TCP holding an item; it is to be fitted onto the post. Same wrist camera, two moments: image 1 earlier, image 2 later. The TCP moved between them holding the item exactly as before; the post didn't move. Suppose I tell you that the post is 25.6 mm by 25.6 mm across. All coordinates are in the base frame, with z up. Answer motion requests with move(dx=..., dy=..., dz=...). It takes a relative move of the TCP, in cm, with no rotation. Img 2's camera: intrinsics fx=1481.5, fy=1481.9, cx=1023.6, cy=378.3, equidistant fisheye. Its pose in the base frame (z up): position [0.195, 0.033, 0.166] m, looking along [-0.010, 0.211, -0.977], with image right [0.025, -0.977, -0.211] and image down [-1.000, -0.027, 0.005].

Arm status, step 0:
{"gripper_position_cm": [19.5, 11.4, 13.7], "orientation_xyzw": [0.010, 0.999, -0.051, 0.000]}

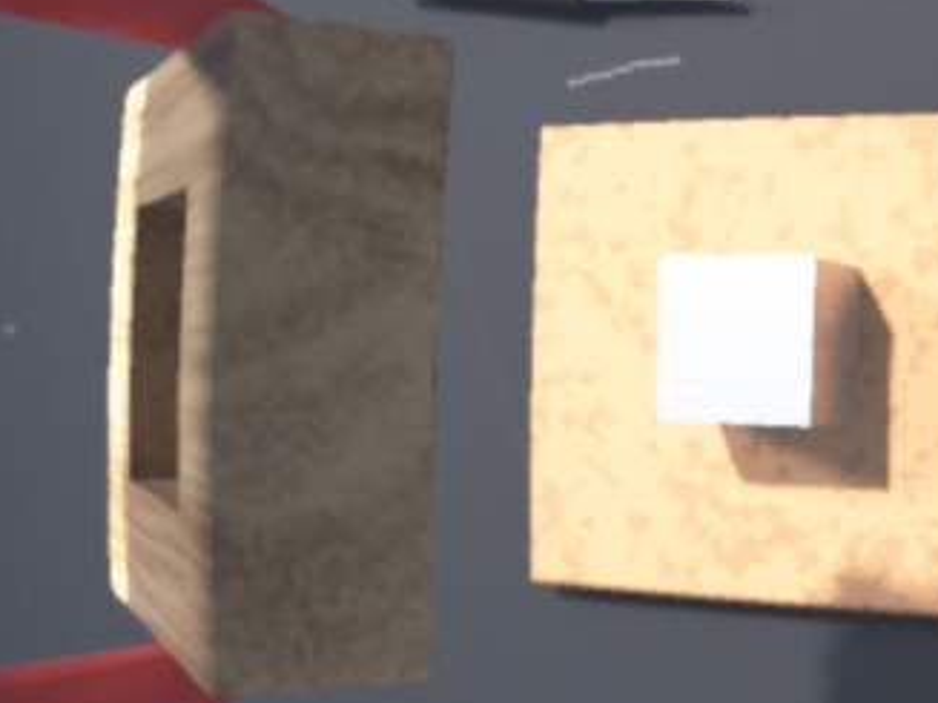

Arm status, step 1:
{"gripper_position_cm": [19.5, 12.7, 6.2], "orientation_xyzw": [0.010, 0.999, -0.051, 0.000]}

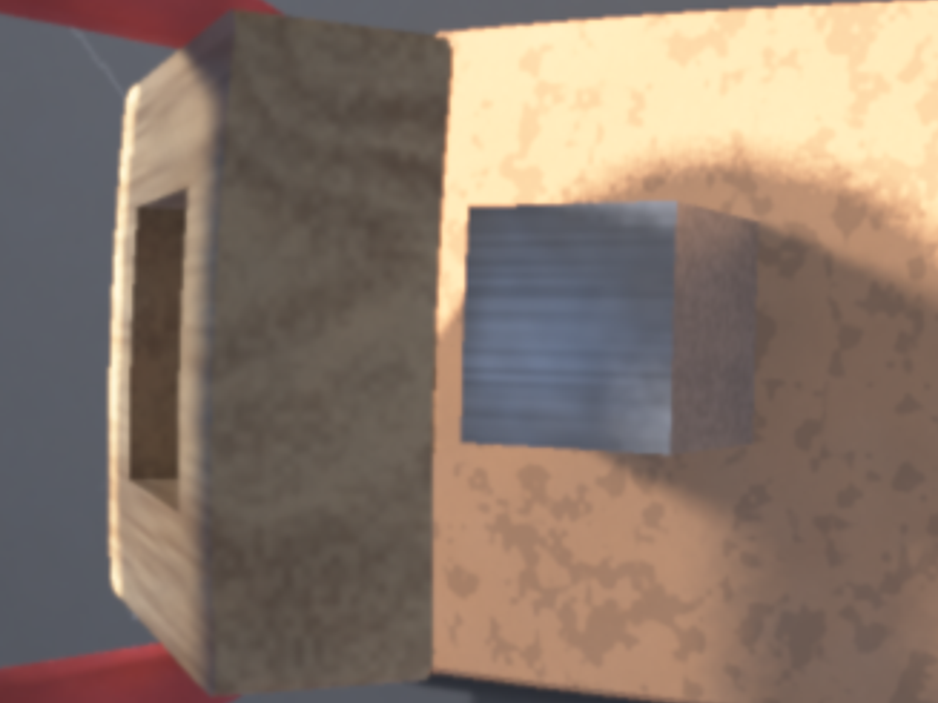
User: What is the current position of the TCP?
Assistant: [19.5, 12.7, 6.2]
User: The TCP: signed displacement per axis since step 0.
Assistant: [0.0, 1.3, -7.5]
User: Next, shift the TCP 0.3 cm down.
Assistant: move(dx=0.0, dy=0.0, dz=-0.3)
